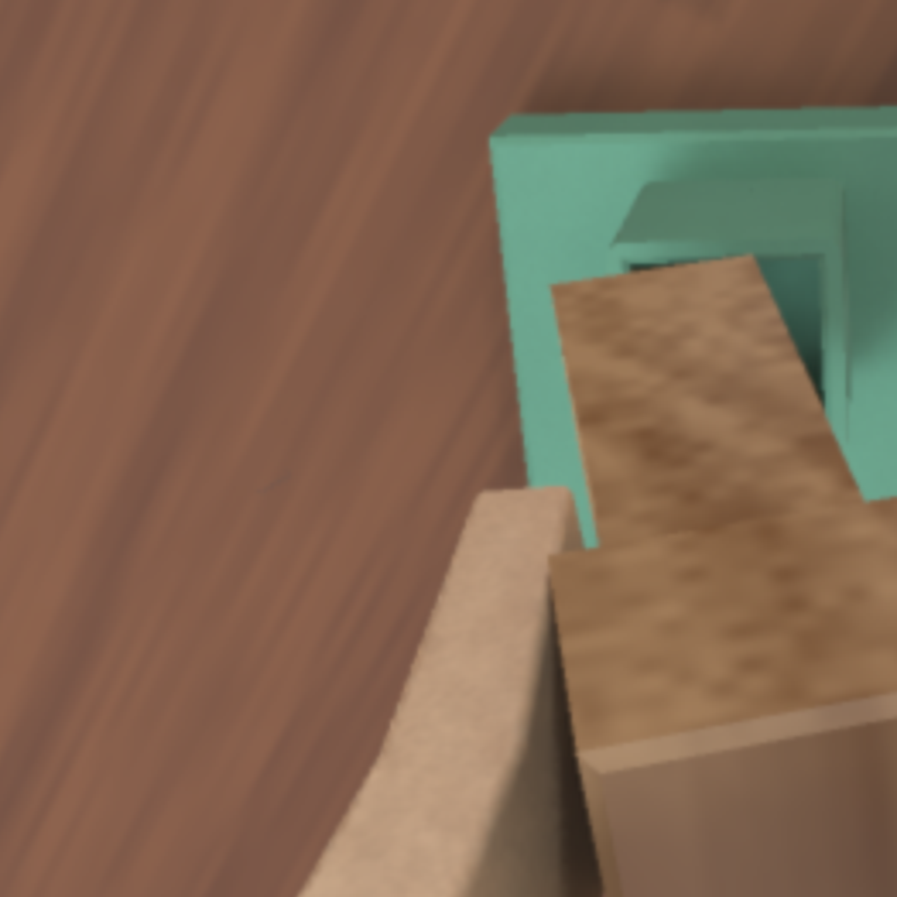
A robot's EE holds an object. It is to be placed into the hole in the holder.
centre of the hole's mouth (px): [729, 354]
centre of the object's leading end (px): [665, 362]
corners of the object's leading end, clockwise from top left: [549, 284], [752, 254], [773, 435], [582, 466]
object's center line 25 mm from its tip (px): [703, 484]
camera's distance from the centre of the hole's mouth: 19.7 cm
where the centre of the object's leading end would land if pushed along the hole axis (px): [680, 319]

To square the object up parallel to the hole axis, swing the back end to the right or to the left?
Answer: left

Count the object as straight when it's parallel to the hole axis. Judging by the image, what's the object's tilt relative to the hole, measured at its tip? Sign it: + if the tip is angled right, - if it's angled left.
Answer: -14°

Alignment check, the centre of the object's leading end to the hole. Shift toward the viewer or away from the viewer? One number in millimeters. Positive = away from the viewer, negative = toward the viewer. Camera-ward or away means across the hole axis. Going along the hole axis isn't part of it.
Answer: 2.0

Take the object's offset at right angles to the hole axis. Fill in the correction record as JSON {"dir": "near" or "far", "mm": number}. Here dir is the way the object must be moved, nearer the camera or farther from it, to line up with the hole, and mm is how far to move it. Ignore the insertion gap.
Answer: {"dir": "far", "mm": 2.0}

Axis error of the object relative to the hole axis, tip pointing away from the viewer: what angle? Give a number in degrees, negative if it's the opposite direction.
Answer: -3

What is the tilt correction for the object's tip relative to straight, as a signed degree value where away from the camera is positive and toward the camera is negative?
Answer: +3°

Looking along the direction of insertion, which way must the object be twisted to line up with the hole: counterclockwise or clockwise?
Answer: clockwise

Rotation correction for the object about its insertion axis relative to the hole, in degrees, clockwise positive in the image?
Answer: +3
